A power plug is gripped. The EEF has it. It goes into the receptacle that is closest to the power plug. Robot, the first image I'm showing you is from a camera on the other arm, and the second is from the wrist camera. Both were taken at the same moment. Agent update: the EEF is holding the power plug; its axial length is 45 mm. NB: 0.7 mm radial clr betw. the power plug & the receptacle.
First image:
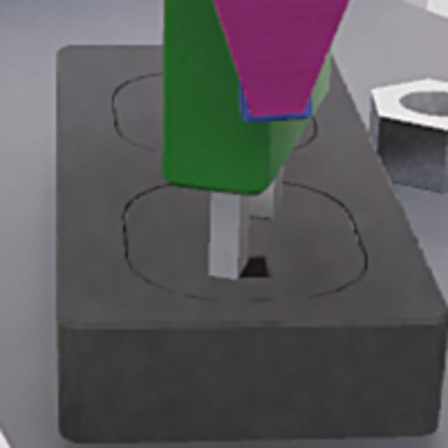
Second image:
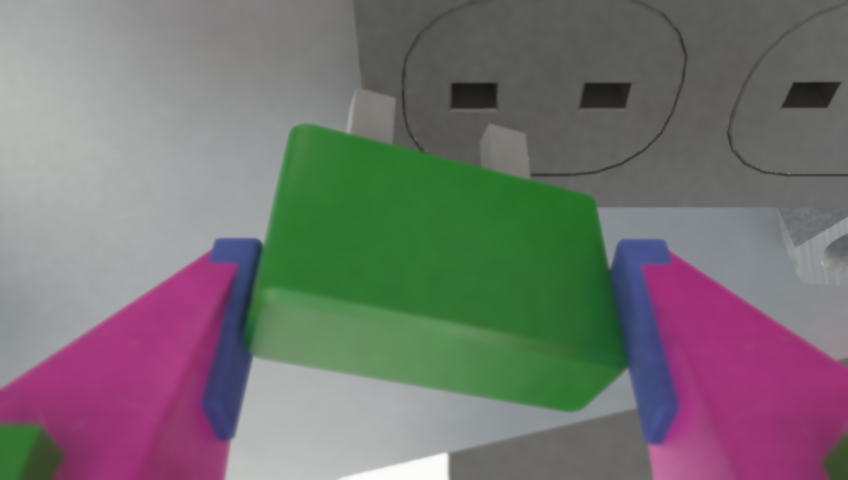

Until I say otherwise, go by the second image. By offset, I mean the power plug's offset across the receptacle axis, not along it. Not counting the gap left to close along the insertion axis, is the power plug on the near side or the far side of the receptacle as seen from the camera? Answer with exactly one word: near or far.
near

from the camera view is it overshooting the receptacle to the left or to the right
to the left

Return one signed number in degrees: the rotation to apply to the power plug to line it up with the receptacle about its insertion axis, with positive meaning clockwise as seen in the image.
-19.2

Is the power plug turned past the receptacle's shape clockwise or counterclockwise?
clockwise

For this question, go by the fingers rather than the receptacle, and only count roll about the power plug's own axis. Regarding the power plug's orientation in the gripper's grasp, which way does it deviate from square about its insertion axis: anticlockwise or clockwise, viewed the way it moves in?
Clockwise

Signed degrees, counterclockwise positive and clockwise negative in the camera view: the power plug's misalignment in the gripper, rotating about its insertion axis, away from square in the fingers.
-19.2°

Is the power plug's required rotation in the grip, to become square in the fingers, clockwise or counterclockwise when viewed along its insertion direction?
Counterclockwise
